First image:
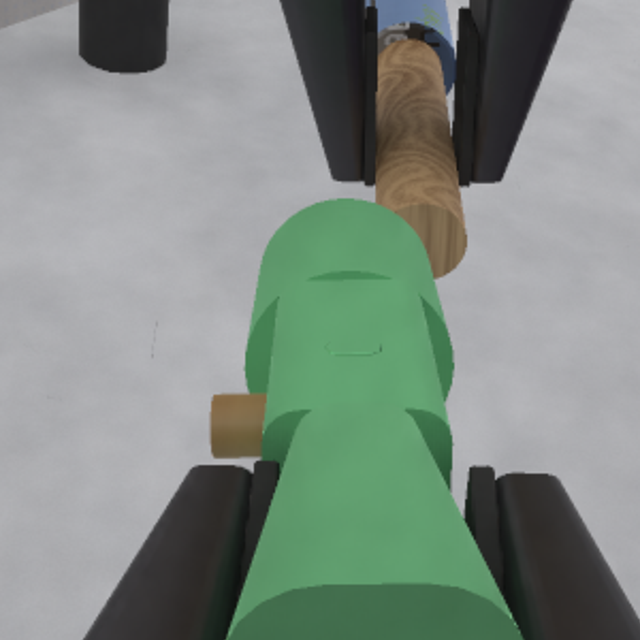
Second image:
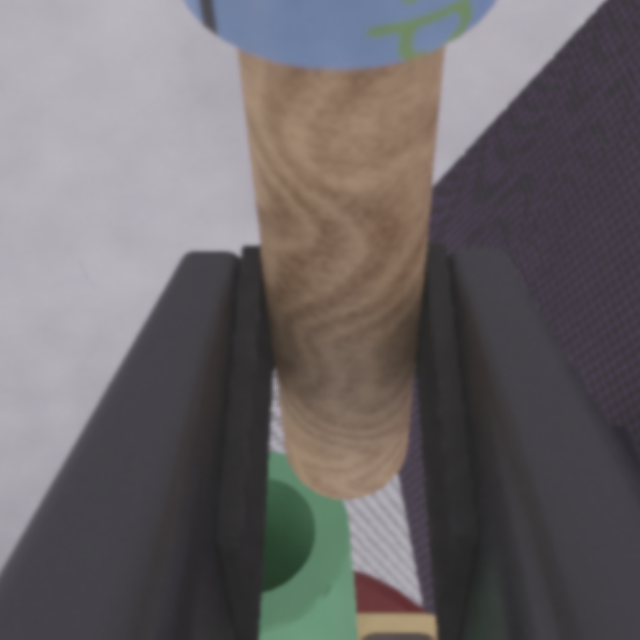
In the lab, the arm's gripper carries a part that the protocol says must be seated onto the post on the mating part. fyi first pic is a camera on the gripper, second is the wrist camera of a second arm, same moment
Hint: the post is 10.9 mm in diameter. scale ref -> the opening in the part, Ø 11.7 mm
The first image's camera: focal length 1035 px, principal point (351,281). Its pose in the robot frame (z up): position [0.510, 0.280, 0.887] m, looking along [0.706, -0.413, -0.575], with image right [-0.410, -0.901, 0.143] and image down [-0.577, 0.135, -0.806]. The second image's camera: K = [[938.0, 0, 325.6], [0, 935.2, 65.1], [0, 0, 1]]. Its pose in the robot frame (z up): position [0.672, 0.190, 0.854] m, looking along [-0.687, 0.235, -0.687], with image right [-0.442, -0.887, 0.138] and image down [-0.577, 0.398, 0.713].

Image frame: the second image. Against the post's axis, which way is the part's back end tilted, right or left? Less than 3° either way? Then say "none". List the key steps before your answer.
Leading end at (254,533)
10 mm back along its center line: (263,590)
If it were straight, that would be at (261,567)
The difference has a component of 0.9 px right
At about 9.88 px/mm, that's 0.9 / 9.88 = 0.1 mm
Its back end leans asin(0.1 / 10) = 1° that way, so its leading end points left
=> none
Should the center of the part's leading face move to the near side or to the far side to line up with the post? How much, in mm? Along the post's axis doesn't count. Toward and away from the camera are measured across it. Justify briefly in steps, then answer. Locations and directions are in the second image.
The second image: leading end at (254,533), post at (345,436)
The first image: leading end at (345,279), post at (421,243)
Let g be the gap along the axis, d the offset away from the second image's camera, and s the offset to the right in the second image
s ≈ -9.2 mm
In the second image it looks 8.6 mm out along the axis: 0.4 g - 0.91 d - 0.12 s = 8.6
In the first image it looks 3.2 mm out along the axis: 0.53 g + 0.83 d + 0.2 s = 3.2
Solving: g = 13.3 mm, d = -2.4 mm
=> Far side, 2.4 mm
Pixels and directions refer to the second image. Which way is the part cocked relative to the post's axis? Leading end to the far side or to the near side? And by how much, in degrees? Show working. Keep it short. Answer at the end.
Leading end at (254,533)
10 mm back along its center line: (263,590)
If it were straight, that would be at (261,567)
The difference has a component of 23.2 px to the near side
At about 10.63 px/mm, that's 23.2 / 10.63 = 2.2 mm
Its back end leans asin(2.2 / 10) = 13° that way, so its leading end points to the far side
=> Far side, 13°
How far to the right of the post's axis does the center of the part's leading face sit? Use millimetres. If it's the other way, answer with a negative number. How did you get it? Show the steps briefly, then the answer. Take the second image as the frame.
Leading end at (254,533), post at (345,436)
Gap along the axis ≈ 13.2 mm
Pushed straight on, it lands at (243,477)
Its miss has a component of 106.2 px left
Scale that way ≈ 11.57 px/mm
Offset = 106.2 / 11.57 = 9.2 mm
=> -9.2
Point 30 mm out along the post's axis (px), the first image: (434,409)
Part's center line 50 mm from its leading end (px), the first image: (359,574)
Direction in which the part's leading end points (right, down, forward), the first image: [-0.02, -0.36, 0.93]
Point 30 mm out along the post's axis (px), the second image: (346,553)
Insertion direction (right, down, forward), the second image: [-0.02, -0.71, -0.70]
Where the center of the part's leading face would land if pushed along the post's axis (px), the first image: (347,217)
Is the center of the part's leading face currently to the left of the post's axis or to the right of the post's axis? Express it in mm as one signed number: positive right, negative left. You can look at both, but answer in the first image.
-8.7
